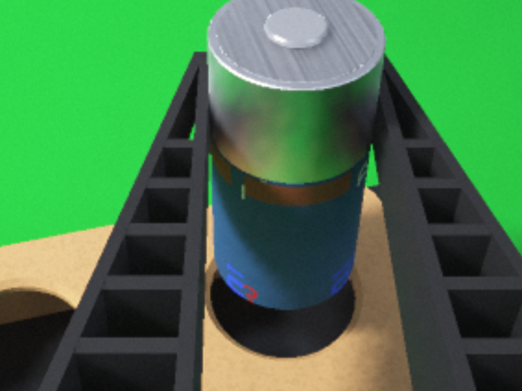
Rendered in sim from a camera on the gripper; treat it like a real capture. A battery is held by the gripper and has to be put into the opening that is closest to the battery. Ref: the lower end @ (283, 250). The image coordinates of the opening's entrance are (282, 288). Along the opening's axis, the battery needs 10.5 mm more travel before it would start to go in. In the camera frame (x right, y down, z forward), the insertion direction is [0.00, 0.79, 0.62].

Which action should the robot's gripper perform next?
It's lined up and straight, so slide it straight in.
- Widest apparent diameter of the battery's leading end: 140 px
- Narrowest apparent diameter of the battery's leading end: 112 px
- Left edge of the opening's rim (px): (210, 282)
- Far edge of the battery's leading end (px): (286, 197)
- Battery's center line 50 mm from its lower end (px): (296, 31)
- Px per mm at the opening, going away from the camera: 4.4
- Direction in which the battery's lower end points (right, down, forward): [0.00, 0.79, 0.62]
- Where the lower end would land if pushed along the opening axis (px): (281, 284)
